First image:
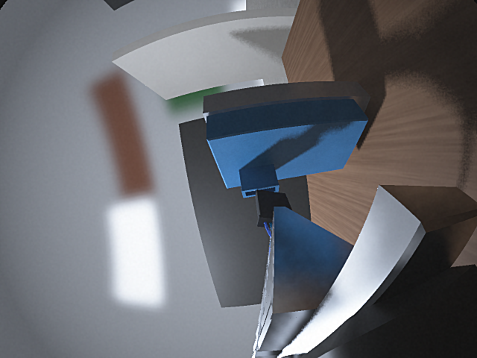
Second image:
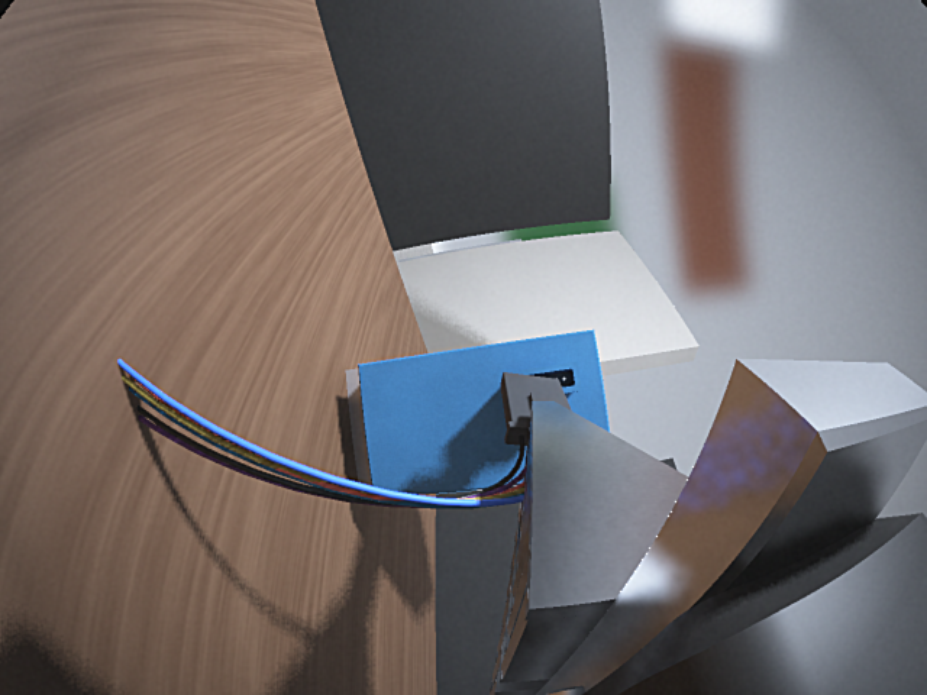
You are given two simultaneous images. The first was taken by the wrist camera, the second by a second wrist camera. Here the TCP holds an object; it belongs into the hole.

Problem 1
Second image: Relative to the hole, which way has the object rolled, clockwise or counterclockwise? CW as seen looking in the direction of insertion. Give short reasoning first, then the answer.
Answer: Across its leading end, its midline runs from [501, 378] to [556, 385]
Matched to the hole, that would run from [501, 386] to [557, 377]
So it's rolled about 18° clockwise
Final answer: Clockwise
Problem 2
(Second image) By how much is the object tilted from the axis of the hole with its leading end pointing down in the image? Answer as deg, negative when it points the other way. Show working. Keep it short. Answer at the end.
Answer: Leading end at [529, 382]
10 mm back along its center line: [534, 399]
If it were straight, that would be at [531, 379]
The difference has a component of 19.6 px down in the image
At about 3.51 px/mm, that's 19.6 / 3.51 = 5.6 mm
Its tail end leans asin(5.6 / 10) = 34° that way, so its leading end points up in the image
Final answer: -34
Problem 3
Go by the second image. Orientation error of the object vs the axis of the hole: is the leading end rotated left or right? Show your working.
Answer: Leading end at [529, 382]
10 mm back along its center line: [534, 399]
If it were straight, that would be at [531, 379]
The difference has a component of 3.5 px right
At about 3.49 px/mm, that's 3.5 / 3.49 = 1.0 mm
Its tail end leans asin(1.0 / 10) = 6° that way, so its leading end points left
Final answer: Left
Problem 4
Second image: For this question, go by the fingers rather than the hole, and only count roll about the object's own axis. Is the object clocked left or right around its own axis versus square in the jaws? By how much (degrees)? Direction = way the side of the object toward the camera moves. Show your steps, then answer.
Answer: Across its leading end, its midline runs from [501, 378] to [556, 385]
Square in the fingers, that would run from [500, 381] to [557, 382]
So it's rolled about 8° right
Final answer: 8° right
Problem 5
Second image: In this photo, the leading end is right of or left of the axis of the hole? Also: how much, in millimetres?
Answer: 5.3 mm left
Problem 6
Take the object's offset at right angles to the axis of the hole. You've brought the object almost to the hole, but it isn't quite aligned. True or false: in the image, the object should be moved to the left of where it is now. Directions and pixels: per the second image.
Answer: False
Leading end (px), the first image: [270, 194]
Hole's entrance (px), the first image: [260, 191]
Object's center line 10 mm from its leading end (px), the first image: [272, 203]
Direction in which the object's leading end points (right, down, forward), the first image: [0.00, -0.45, 0.89]
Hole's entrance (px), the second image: [545, 381]
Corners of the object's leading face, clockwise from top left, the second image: [503, 371], [558, 378], [554, 392], [499, 385]
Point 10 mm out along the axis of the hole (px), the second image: [548, 378]
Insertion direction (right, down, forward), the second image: [0.12, 0.12, 0.98]
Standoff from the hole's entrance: 3.0 mm
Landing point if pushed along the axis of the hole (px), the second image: [529, 382]
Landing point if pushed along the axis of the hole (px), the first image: [269, 190]
